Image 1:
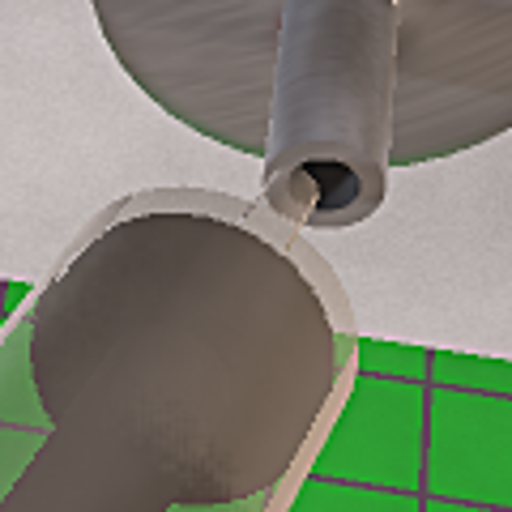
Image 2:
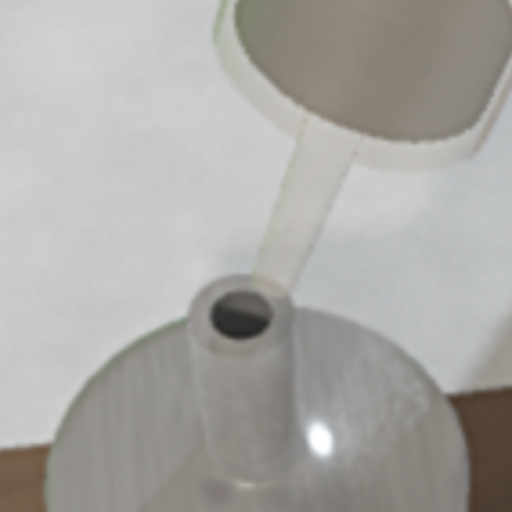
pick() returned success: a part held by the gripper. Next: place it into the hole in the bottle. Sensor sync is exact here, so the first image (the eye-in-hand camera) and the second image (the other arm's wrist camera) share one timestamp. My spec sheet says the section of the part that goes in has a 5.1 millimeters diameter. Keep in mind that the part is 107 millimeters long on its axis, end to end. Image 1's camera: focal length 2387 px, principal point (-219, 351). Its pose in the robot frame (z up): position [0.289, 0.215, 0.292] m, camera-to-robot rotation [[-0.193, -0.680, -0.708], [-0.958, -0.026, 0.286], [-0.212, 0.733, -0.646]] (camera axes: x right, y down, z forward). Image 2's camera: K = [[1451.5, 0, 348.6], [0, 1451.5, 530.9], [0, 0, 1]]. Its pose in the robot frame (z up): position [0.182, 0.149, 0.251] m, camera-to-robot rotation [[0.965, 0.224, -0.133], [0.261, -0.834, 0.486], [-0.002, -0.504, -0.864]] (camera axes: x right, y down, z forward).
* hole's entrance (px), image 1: (324, 185)
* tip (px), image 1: (293, 189)
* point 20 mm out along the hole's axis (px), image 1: (307, 363)
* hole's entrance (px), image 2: (241, 315)
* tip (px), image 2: (273, 280)
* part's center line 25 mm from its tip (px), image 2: (363, 53)
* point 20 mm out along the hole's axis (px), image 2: (224, 158)
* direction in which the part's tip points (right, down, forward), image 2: [-0.32, 0.58, 0.75]
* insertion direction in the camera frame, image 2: [0.00, 0.50, 0.86]
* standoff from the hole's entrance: 3 mm
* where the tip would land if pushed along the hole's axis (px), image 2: (274, 303)
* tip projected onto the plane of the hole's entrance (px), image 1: (296, 162)
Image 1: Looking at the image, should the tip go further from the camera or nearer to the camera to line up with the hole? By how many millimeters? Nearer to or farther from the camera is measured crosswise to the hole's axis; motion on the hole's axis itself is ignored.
further, 2 mm
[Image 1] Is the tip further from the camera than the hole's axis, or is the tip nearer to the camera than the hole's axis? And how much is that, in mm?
nearer, 2 mm
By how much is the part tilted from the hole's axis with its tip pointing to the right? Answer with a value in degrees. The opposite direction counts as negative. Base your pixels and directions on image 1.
14
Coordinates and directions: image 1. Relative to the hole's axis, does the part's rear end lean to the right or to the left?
left
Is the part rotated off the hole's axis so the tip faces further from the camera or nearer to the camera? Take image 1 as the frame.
further
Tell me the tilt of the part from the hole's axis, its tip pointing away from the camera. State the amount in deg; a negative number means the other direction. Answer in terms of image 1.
15
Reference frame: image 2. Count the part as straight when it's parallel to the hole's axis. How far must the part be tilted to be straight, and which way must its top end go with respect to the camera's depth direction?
6 degrees, top end toward the camera
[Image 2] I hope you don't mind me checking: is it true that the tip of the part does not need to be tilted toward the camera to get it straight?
Yes
